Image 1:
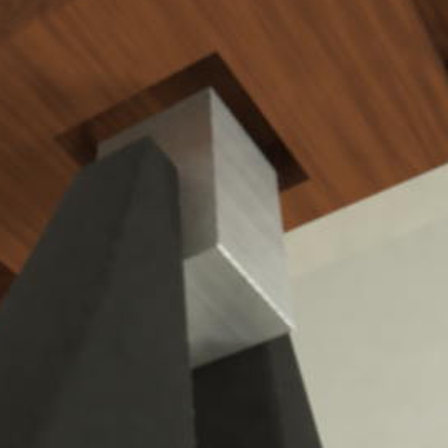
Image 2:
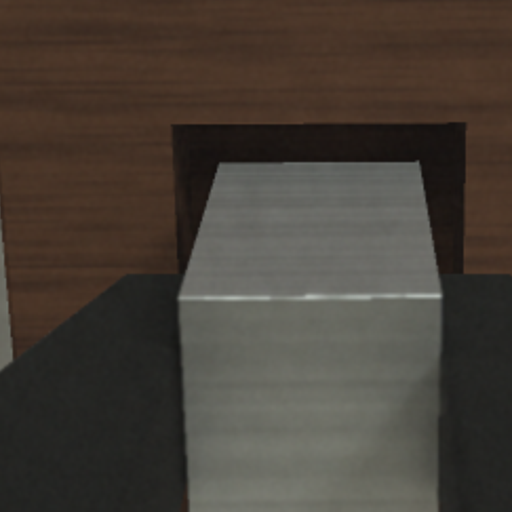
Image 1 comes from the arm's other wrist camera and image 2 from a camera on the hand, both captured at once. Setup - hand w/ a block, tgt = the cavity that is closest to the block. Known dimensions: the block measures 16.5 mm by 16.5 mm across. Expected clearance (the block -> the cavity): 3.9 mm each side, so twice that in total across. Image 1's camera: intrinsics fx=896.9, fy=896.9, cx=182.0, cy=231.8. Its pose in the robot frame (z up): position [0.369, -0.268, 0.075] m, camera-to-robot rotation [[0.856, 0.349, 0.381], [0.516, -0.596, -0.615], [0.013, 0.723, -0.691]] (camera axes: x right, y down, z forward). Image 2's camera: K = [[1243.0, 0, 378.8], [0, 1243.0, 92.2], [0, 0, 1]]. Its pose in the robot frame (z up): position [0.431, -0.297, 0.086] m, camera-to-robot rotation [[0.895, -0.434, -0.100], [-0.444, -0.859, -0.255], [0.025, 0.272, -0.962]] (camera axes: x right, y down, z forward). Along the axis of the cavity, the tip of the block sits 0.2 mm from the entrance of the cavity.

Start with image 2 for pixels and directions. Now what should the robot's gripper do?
It's lined up and straight, so push it straight in.
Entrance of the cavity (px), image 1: (184, 159)
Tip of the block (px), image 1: (188, 158)
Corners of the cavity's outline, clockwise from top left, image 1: (51, 138), (216, 50), (311, 179), (158, 247)
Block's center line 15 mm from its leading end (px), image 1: (190, 243)
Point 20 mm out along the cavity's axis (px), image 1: (187, 276)
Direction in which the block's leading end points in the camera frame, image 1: [-0.01, -0.72, 0.69]
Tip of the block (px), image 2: (320, 254)
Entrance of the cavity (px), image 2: (321, 260)
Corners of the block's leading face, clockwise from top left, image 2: (219, 162), (419, 161), (417, 342), (226, 344)
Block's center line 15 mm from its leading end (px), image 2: (316, 336)
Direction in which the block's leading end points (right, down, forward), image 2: [-0.02, -0.27, 0.96]
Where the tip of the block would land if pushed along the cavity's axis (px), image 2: (320, 253)
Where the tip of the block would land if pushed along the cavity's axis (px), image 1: (188, 157)

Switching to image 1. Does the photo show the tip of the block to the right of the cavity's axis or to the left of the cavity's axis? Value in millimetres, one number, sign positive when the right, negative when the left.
0.5
